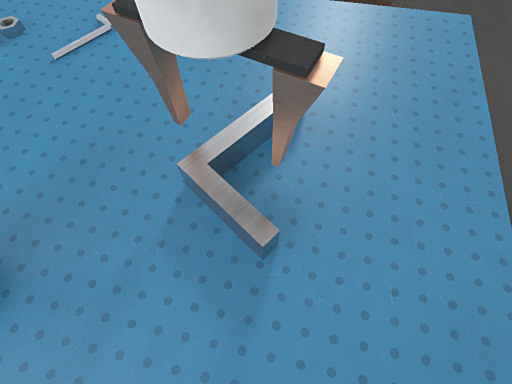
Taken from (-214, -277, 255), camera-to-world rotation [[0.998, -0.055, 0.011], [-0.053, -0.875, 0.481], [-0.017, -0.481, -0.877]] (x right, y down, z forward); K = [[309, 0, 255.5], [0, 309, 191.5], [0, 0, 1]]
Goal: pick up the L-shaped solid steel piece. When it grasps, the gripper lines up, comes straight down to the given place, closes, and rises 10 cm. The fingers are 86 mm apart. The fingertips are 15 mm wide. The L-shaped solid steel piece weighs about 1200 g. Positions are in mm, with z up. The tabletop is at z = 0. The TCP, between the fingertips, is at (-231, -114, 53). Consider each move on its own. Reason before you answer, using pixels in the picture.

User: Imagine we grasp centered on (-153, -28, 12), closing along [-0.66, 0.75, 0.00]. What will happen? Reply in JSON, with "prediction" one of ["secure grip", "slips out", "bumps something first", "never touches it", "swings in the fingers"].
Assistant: Open fingertips: (275, 75) and (335, 116)
Their height above the table: 12 mm
Way in: clear.
The fingers overlap it by 22 mm from their tips.
Width at the pads: 17 mm
Once gripped, the pads press on it head-on.
Weight: about 1200 g
Center of mass: (244, 158), 102 mm horizontally from the middle of where it's gripped
That's more twist than the pads can resist.
Answer: {"prediction": "swings in the fingers"}

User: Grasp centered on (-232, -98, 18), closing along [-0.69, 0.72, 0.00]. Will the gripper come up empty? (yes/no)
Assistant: Open fingertips: (200, 124) and (263, 174)
Their height above the table: 18 mm
Way in: clear.
The fingers overlap it by 17 mm from their tips.
Width at the pads: 18 mm
Once gripped, the pads press on it head-on.
Weight: about 1200 g
Center of mass: (244, 158), 19 mm horizontally from the middle of where it's gripped
The pads can hold that.
Answer: no
